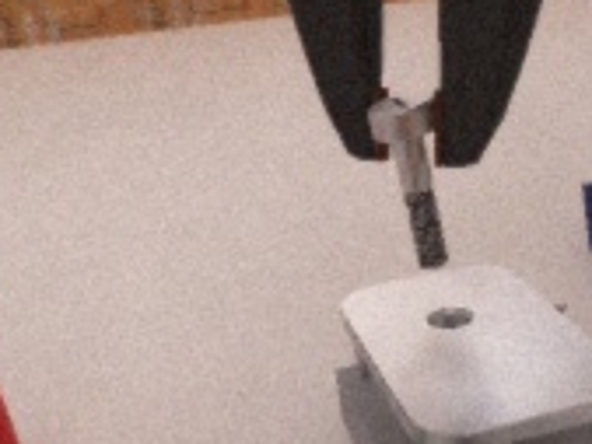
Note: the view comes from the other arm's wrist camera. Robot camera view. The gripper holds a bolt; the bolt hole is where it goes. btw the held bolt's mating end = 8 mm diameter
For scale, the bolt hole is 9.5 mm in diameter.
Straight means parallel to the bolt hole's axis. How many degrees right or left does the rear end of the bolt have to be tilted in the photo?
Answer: 6° right.
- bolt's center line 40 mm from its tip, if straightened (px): [417, 100]
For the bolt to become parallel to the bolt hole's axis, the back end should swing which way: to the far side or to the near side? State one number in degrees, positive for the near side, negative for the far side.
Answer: -2
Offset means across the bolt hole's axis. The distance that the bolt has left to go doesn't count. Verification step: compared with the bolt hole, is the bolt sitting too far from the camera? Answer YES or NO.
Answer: YES
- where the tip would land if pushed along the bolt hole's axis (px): [438, 308]
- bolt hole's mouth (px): [450, 317]
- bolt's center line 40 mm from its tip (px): [400, 104]
